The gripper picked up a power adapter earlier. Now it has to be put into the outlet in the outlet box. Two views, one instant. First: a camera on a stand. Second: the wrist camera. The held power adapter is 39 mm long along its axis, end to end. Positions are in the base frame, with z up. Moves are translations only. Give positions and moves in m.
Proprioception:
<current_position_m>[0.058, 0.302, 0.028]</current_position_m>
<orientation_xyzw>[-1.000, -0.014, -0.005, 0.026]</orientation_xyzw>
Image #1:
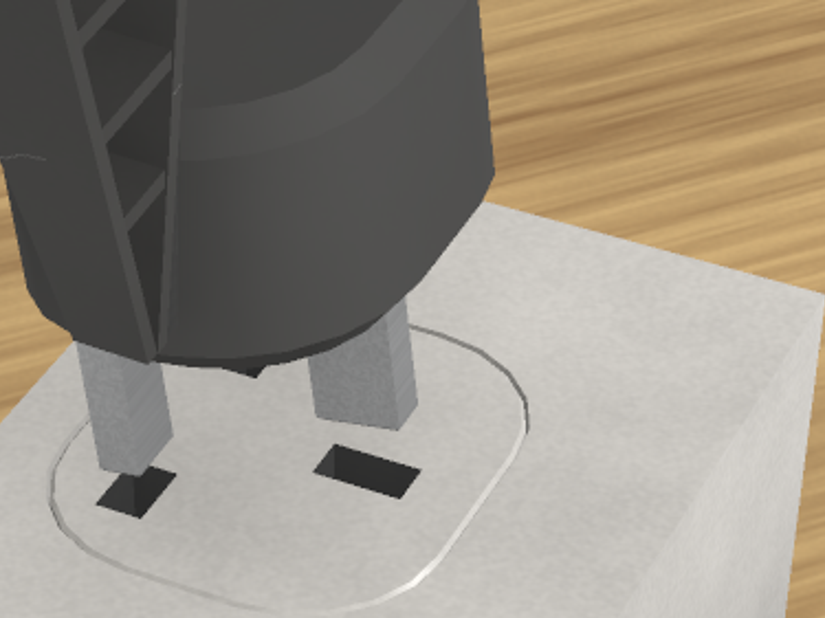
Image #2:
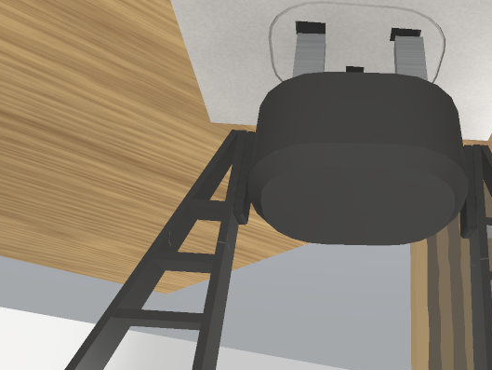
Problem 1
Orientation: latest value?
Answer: [-1.000, -0.014, -0.005, 0.026]
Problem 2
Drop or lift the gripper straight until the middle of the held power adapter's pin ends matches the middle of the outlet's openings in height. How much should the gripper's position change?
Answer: [0.000, 0.000, -0.004]
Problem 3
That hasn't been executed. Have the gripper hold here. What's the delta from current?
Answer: [0.000, 0.000, 0.000]
